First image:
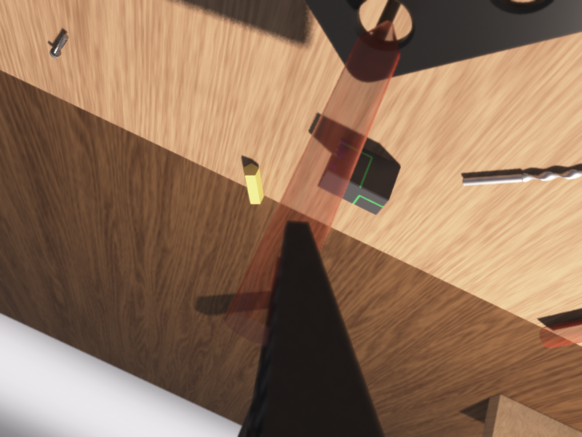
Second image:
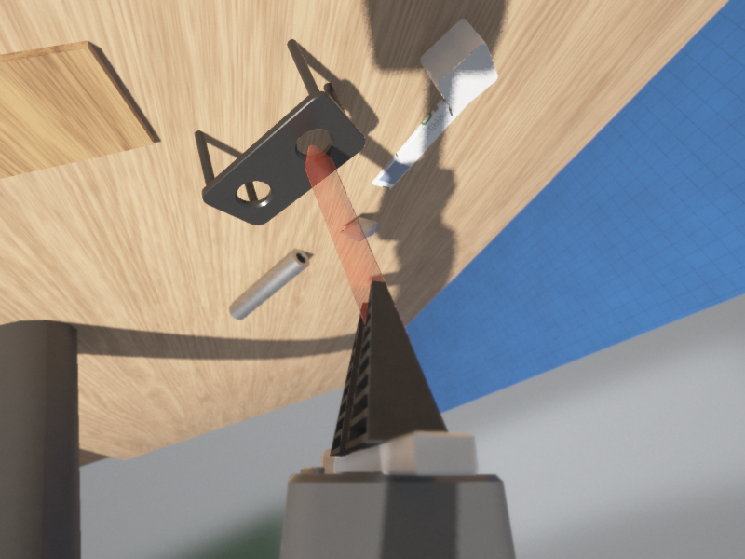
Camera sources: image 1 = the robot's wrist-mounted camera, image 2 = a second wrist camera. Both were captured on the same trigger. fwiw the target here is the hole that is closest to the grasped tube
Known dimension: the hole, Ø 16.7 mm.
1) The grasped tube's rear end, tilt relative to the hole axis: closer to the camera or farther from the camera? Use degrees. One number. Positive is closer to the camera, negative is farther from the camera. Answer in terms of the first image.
0
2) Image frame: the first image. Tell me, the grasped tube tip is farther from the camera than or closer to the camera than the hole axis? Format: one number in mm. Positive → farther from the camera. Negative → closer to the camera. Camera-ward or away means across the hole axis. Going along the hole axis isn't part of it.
-1
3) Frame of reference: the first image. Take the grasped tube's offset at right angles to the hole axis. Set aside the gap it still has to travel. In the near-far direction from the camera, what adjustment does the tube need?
Move it farther from the camera.
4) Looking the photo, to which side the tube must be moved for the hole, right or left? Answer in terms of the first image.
Left
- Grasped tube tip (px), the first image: (388, 25)
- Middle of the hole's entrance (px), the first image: (382, 24)
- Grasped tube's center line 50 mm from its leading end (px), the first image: (333, 149)
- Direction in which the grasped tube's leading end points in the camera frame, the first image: [0.36, -0.79, 0.50]
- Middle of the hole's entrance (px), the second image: (315, 146)
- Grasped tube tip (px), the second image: (311, 147)
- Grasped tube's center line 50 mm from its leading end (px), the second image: (346, 232)
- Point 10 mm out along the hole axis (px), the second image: (321, 161)
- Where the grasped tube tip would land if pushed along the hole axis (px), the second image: (311, 147)
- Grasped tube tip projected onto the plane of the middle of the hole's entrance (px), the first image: (388, 25)
